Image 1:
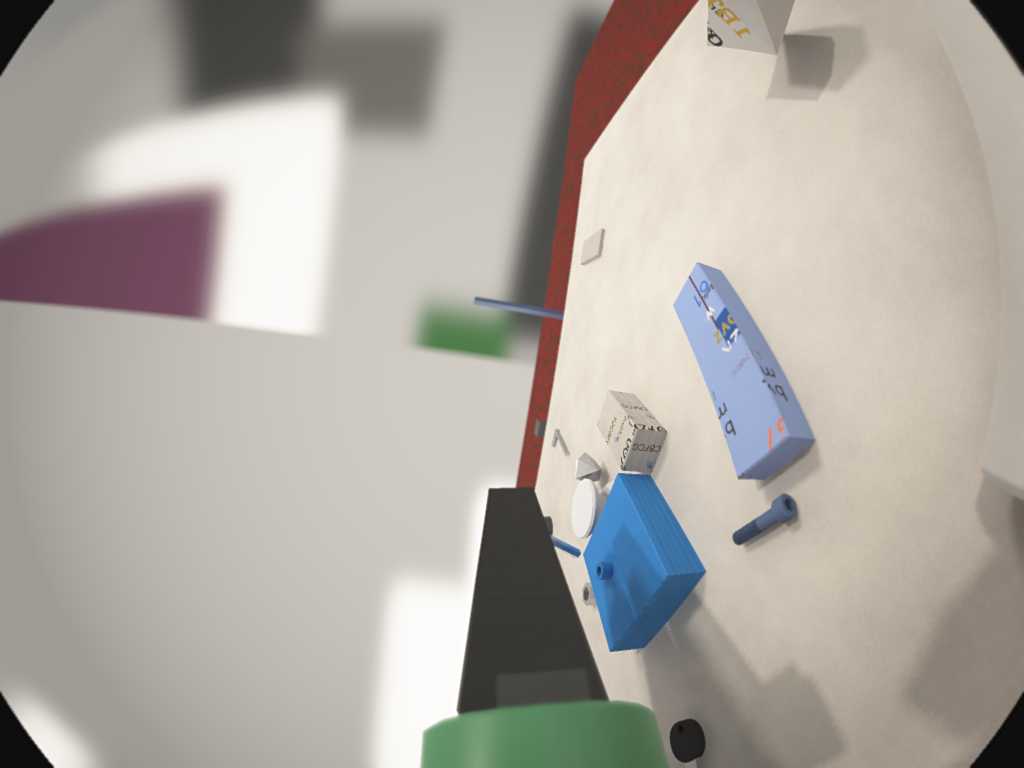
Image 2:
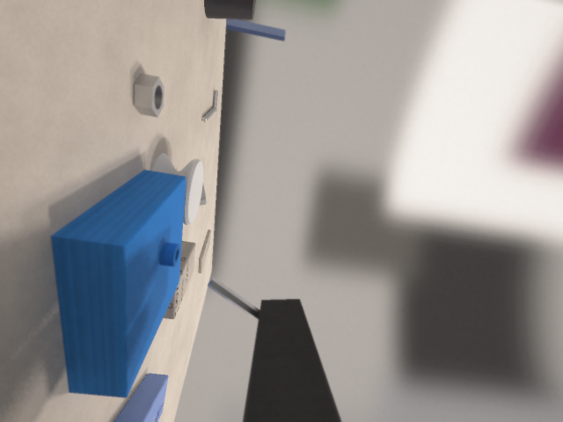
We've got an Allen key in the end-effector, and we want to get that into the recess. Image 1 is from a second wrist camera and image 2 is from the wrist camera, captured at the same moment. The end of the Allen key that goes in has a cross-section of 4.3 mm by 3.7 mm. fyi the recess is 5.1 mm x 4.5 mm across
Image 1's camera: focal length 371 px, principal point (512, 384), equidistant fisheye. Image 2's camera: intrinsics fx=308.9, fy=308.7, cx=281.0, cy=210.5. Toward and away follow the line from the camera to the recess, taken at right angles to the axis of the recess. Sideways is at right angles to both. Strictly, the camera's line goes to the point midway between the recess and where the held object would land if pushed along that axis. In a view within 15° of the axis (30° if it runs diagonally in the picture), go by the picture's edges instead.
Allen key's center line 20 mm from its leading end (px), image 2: (249, 308)
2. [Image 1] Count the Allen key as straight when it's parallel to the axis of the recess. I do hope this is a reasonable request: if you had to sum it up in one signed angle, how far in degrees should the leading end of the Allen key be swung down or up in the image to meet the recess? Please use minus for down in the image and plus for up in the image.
+17°
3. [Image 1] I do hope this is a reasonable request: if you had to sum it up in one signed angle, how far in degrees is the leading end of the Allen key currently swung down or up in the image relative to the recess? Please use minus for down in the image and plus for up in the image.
-17°
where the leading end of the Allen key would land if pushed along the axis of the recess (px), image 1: (606, 554)
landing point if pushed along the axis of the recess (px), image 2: (176, 276)
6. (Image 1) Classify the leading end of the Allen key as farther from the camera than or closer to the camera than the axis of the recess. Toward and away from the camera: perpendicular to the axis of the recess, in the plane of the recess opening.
closer
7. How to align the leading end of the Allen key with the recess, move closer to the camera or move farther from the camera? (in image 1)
farther
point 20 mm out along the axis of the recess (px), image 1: (557, 570)
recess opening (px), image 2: (176, 255)
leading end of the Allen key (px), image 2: (210, 281)
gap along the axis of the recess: 13.4 mm
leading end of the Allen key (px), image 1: (577, 554)
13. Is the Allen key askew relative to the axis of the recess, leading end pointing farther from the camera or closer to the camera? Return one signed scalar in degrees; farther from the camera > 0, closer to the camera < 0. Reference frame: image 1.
27
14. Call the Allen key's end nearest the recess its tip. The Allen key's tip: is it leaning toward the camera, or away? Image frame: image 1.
away
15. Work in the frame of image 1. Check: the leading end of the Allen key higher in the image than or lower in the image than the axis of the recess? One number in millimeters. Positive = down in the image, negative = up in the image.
-7.6
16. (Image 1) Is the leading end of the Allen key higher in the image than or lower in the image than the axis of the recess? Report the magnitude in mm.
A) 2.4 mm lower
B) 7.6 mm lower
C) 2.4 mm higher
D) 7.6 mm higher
D
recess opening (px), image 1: (599, 570)
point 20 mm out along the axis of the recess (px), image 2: (229, 262)
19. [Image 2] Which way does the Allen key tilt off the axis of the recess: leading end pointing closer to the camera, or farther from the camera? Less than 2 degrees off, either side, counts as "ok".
closer
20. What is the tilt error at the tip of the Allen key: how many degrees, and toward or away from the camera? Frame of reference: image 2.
17° toward the camera
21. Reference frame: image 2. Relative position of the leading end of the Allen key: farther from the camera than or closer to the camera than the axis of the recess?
farther
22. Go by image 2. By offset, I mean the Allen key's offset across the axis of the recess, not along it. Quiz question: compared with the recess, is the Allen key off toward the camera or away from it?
Away from it
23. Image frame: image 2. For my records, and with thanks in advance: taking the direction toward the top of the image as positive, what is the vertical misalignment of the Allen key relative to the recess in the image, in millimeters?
-8.1 mm
